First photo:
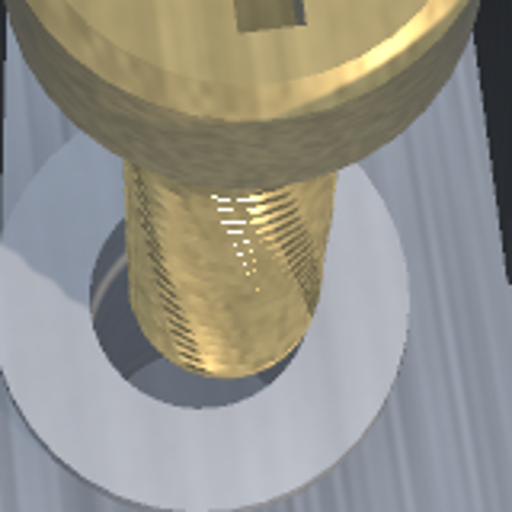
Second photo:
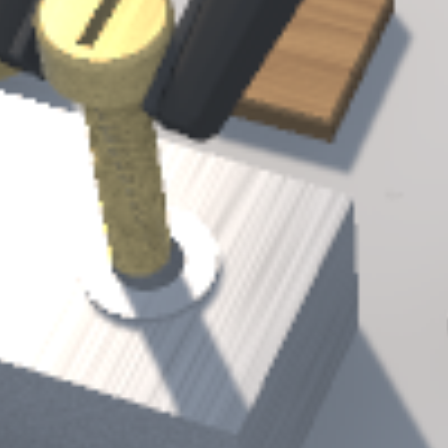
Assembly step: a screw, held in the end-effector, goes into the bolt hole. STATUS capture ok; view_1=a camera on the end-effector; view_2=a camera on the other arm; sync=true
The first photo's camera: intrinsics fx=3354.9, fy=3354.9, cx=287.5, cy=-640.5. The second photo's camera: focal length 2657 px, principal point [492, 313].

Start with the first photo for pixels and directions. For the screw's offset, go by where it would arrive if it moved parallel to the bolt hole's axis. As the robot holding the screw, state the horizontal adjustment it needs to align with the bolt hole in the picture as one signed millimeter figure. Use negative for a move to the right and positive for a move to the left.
+1.0 mm
